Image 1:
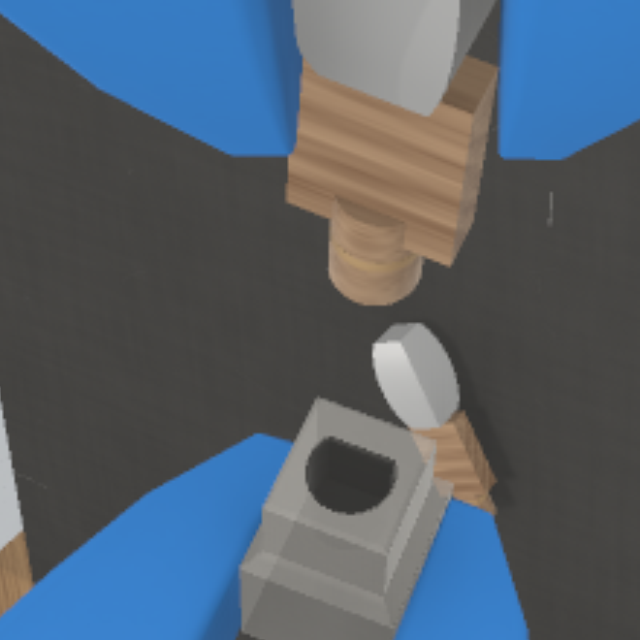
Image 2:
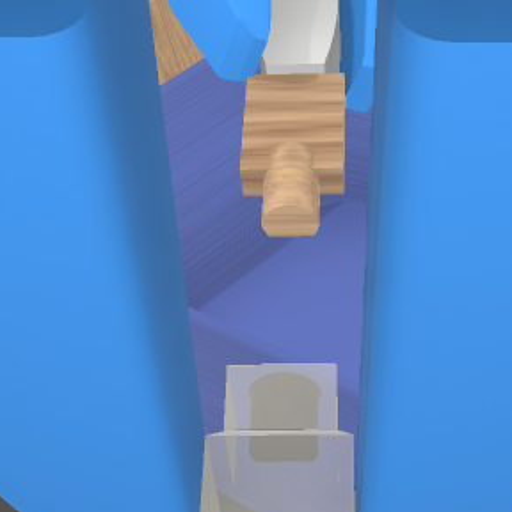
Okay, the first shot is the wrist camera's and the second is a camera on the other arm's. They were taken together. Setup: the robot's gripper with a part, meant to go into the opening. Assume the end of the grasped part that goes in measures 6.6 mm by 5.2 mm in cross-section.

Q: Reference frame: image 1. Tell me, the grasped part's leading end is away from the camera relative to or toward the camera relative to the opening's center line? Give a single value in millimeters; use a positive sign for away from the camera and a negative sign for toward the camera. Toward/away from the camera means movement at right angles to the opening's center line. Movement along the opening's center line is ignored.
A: 2.5
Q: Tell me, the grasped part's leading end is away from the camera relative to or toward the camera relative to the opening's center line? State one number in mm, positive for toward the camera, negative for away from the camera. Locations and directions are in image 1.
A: -2.5
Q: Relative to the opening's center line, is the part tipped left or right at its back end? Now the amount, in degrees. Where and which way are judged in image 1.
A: right, 1°
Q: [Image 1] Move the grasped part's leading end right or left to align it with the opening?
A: left
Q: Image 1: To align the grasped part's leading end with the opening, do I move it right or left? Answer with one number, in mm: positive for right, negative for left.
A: -0.9
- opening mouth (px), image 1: (351, 471)
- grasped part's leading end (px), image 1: (374, 267)
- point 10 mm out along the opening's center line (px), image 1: (354, 409)
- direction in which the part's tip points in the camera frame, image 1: [-0.13, 0.67, 0.73]
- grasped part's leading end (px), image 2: (290, 225)
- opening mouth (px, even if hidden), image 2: (284, 393)
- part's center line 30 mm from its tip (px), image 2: (298, 53)
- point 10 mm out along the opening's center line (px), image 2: (286, 316)
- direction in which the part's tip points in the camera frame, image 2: [-0.01, 0.87, -0.50]
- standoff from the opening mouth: 25.7 mm
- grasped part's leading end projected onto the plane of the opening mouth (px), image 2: (286, 408)
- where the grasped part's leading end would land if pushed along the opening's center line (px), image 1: (364, 443)
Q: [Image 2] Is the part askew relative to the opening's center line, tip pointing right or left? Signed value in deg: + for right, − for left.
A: -1
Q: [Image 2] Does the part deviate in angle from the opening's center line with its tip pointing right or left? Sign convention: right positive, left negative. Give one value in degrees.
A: -1
